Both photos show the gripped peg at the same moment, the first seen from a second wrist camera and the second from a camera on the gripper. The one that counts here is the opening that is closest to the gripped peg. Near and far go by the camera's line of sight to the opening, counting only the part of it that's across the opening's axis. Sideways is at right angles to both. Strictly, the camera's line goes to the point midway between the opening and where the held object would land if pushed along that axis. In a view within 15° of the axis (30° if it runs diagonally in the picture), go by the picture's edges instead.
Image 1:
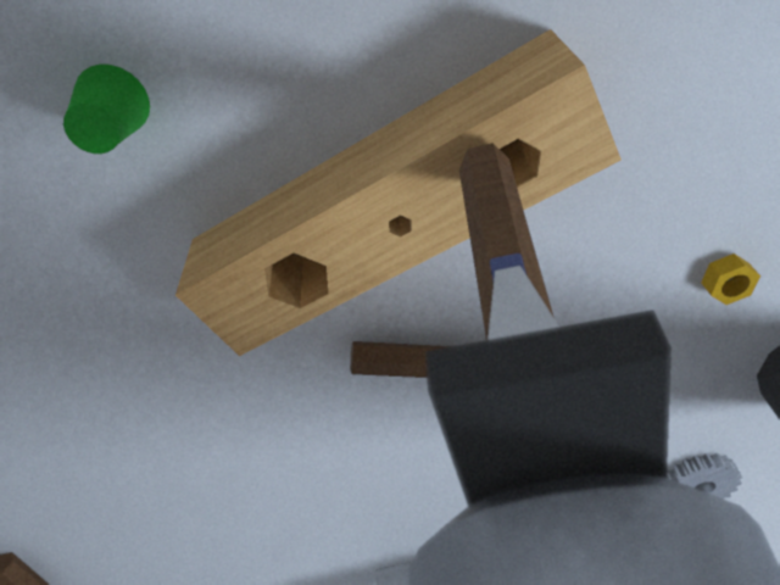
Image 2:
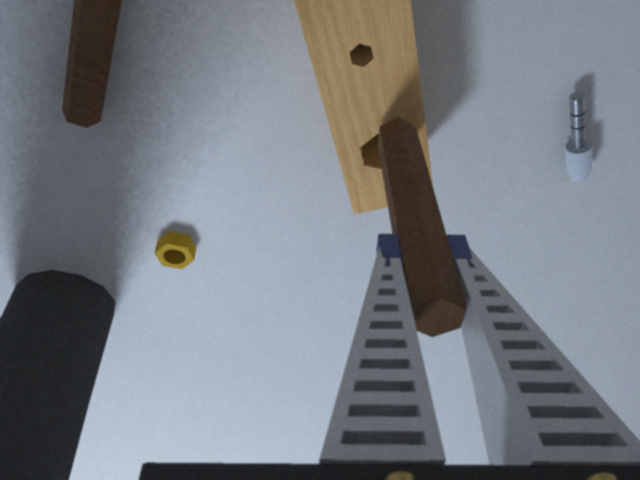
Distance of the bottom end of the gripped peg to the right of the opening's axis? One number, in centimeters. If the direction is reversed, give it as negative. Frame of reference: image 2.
0.73
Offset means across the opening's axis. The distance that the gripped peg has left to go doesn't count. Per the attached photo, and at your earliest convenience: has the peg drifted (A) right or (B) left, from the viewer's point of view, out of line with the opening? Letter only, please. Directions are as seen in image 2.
A
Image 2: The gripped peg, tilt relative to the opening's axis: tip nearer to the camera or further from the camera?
further
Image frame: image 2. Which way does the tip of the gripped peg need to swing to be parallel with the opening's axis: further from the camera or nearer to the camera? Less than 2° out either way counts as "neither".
nearer
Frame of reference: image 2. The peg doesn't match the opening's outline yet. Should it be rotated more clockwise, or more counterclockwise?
It should be rotated more counterclockwise.
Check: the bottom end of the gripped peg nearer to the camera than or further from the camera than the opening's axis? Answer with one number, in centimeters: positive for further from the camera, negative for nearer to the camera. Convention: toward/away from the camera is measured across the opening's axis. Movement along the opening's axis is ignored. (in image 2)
-0.84
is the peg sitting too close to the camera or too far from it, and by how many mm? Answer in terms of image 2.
too close to the camera, 8.4 mm
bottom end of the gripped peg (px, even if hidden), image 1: [483, 164]
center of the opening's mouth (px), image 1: [514, 164]
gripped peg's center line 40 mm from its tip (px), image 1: [499, 237]
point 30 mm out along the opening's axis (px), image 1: [538, 211]
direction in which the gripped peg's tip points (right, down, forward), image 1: [0.00, -0.66, 0.75]
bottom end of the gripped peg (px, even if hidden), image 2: [396, 135]
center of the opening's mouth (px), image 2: [381, 152]
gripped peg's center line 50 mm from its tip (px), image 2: [413, 214]
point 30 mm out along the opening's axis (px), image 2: [390, 201]
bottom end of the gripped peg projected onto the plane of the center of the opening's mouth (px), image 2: [395, 131]
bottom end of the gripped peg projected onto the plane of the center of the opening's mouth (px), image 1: [482, 160]
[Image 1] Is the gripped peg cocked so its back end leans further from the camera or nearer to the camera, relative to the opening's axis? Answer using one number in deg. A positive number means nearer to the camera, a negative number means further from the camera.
-1
